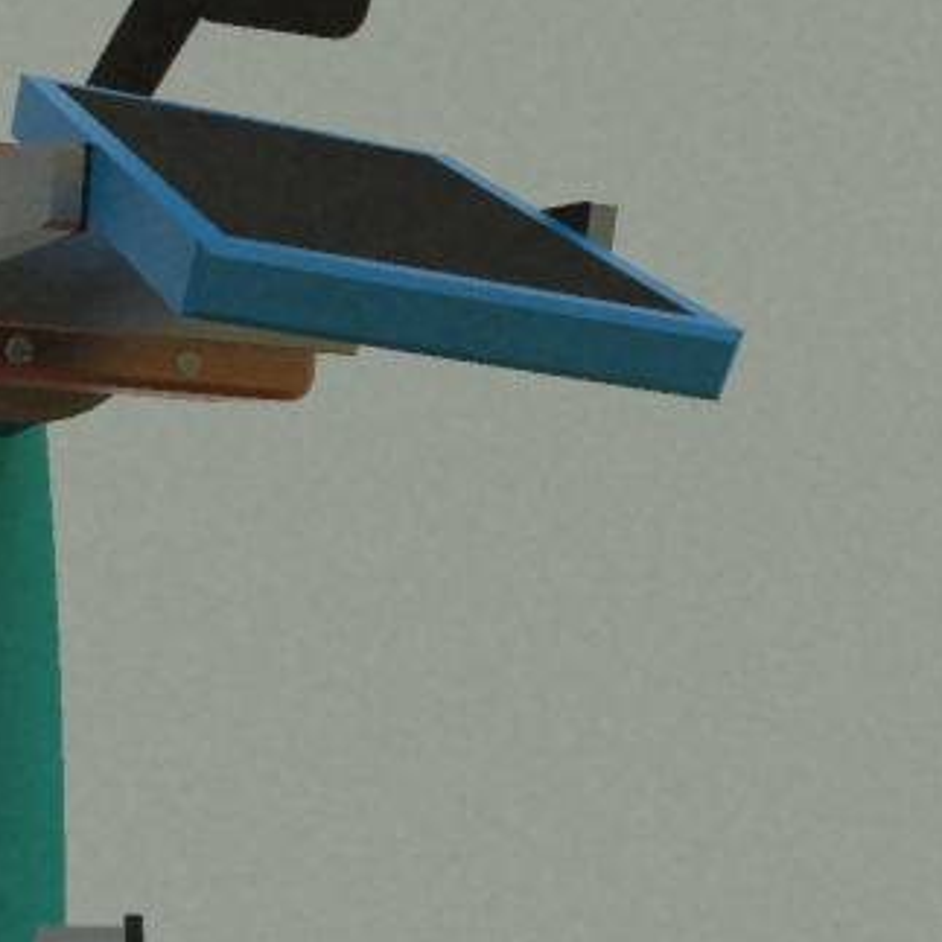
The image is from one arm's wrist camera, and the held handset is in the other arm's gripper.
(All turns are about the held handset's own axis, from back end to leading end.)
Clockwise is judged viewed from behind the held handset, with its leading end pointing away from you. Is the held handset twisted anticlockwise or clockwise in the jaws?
Anticlockwise
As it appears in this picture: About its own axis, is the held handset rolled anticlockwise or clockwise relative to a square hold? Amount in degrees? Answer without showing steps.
Clockwise, 3°
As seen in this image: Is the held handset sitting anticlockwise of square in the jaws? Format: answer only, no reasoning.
No
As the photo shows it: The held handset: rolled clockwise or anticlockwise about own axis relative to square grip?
Clockwise
